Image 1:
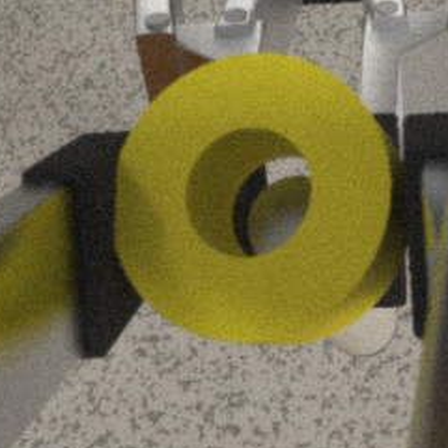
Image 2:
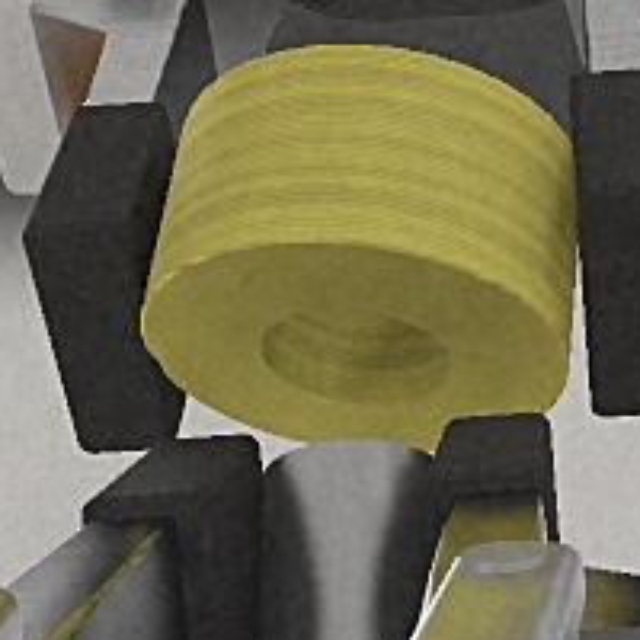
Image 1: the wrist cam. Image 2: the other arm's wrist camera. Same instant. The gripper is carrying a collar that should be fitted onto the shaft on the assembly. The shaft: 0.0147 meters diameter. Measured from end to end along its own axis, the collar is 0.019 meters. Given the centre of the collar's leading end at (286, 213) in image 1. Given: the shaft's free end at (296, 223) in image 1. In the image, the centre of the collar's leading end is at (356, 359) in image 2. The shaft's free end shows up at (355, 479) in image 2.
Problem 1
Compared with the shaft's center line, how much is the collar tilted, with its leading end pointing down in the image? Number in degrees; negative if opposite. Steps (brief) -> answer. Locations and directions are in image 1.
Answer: Leading end at (286, 213)
10 mm back along its center line: (267, 202)
If it were straight, that would be at (276, 199)
The difference has a component of 3.2 px down in the image
At about 7.6 px/mm, that's 3.2 / 7.6 = 0.4 mm
Its rear end leans asin(0.4 / 10) = 2° that way, so its leading end points up in the image
=> -2
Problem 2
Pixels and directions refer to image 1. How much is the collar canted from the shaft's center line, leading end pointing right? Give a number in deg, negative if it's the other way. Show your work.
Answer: Leading end at (286, 213)
10 mm back along its center line: (267, 202)
If it were straight, that would be at (276, 199)
The difference has a component of 9.0 px left
At about 7.59 px/mm, that's 9.0 / 7.59 = 1.2 mm
Its rear end leans asin(1.2 / 10) = 7° that way, so its leading end points right
=> 7
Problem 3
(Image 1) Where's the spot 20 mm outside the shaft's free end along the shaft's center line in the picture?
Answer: (277, 196)
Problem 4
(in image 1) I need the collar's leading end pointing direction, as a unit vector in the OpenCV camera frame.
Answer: [0.16, 0.32, 0.93]
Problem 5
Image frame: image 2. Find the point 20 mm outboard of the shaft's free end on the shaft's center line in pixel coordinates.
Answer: (356, 264)
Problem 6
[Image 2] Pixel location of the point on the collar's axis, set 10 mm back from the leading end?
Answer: (371, 258)
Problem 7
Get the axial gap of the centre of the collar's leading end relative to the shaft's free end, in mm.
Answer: 11.2
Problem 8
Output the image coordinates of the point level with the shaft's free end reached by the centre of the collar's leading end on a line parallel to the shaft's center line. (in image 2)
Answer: (356, 482)
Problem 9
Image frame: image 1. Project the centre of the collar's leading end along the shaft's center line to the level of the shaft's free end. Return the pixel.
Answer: (296, 227)
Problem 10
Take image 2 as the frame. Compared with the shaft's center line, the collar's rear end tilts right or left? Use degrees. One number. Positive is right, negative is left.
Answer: 7
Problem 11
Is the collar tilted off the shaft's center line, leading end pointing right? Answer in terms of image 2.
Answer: no
